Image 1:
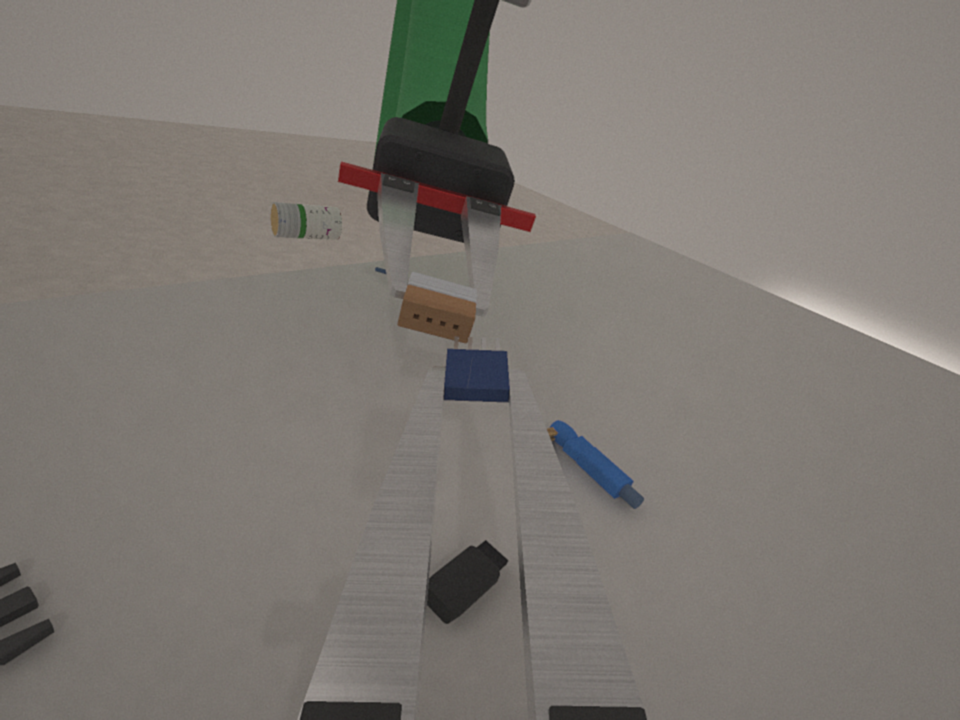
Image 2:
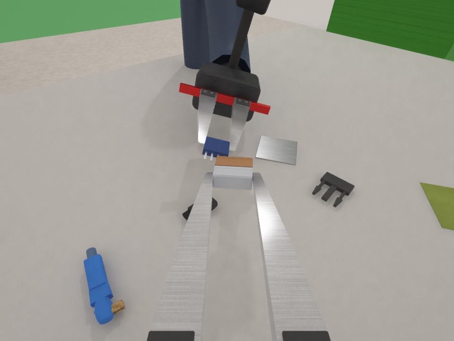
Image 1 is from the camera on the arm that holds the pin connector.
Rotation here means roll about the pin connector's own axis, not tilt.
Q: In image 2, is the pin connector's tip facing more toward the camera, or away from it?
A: Toward
